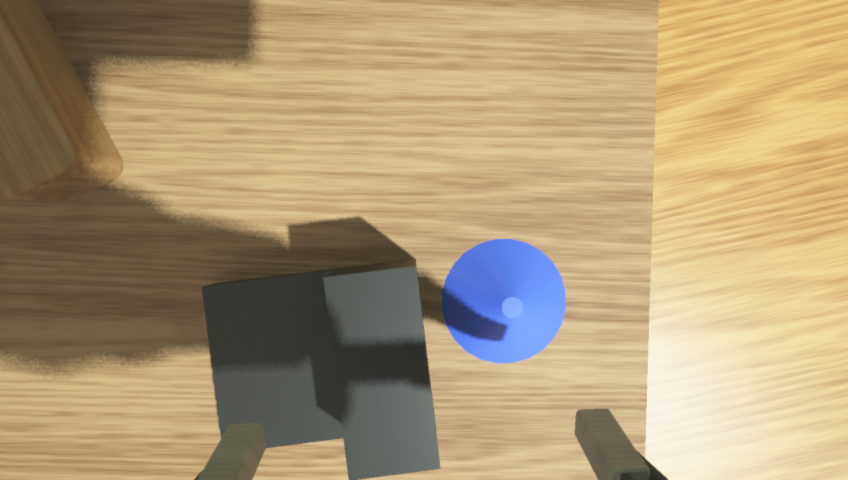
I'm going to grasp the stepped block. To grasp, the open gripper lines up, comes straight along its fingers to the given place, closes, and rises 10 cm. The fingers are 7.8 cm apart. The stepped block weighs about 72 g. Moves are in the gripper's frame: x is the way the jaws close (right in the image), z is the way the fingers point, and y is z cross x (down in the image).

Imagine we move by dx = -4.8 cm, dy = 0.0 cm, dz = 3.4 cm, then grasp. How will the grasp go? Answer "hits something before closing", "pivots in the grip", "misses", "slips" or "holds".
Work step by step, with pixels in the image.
Open fingertips: (147, 370) and (391, 360)
Their height above the table: 1.4 cm
Way in: a finger hits the stepped block at (416, 417).
Answer: hits something before closing
